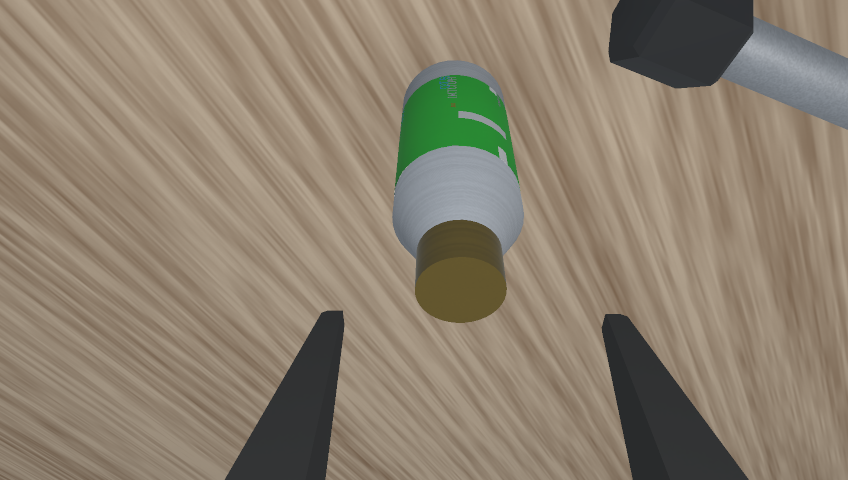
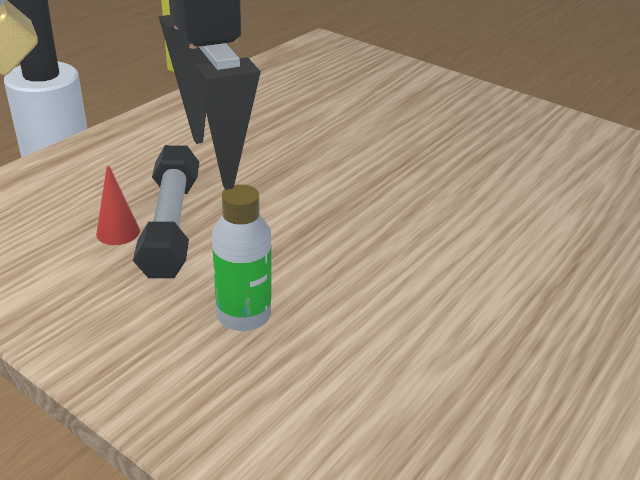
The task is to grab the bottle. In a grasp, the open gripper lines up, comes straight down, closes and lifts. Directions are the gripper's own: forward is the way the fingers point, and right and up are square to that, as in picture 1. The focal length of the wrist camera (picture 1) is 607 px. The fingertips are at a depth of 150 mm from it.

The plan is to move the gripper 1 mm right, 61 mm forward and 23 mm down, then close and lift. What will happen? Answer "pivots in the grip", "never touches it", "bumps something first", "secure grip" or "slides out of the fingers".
secure grip

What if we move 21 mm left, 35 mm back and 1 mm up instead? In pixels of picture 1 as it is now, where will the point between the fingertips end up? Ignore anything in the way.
[374, 443]

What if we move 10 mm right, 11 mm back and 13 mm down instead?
[514, 389]
